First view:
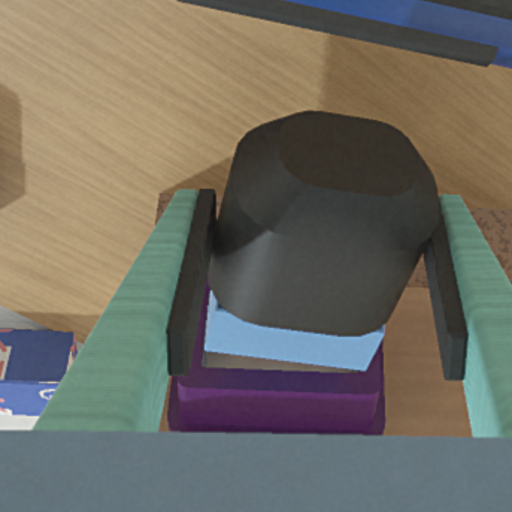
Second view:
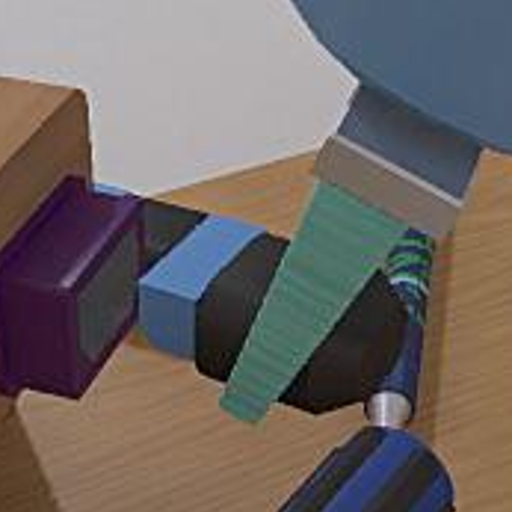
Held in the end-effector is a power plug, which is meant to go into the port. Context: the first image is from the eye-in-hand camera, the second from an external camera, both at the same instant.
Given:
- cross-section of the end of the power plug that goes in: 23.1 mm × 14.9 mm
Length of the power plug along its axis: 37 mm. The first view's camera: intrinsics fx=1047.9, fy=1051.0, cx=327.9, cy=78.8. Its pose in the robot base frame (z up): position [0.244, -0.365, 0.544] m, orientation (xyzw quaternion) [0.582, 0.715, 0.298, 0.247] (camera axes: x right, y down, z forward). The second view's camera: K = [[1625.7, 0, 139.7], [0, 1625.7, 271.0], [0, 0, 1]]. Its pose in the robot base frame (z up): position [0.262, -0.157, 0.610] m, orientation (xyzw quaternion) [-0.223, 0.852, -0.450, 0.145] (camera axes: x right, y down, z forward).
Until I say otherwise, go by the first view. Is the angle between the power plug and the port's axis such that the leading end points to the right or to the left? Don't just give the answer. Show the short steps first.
Leading end at [287, 315]
30 mm back along its center line: [335, 187]
If it were straight, that would be at [296, 186]
The difference has a component of 38.7 px to the right
At about 7.97 px/mm, that's 38.7 / 7.97 = 4.9 mm
Its rear end leans asin(4.9 / 30) = 9° that way, so its leading end points to the left
=> Left
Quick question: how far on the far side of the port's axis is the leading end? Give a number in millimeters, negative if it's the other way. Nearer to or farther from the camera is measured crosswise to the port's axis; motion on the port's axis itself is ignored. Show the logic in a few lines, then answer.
The first view: leading end at [287, 315], port at [281, 325]
The second view: leading end at [176, 284], port at [110, 298]
Let g be the gap along the axis, d the offset away from the first view's camera, and s the offset to the right in the first view
s ≈ 0.7 mm
In the first view it looks 1.4 mm out along the axis: 0.52 g + 0.85 d = 1.4
In the second view it looks 10.1 mm out along the axis: 0.93 g + 0.21 d - 0.3 s = 10.1
Solving: g = 12.4 mm, d = -6.0 mm
=> -6.0
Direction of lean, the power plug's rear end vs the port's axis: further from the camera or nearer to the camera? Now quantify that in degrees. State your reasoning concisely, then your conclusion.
If it were straight, the power plug would be seen about 32° from end-on
It's seen about 34° from end-on
Its rear end leans 34 - 32 = 2° further from the camera, so its leading end points nearer to the camera
=> Further, 2 degrees
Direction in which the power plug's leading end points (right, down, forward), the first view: [-0.23, 0.69, 0.69]
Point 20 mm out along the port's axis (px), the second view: [221, 321]
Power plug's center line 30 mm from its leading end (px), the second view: [342, 338]
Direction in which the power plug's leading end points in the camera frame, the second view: [-0.84, -0.28, 0.46]
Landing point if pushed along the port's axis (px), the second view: [106, 270]
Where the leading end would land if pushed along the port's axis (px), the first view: [283, 359]
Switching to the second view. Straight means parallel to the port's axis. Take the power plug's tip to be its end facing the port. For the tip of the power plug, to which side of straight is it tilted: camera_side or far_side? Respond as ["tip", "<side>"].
["tip", "far_side"]
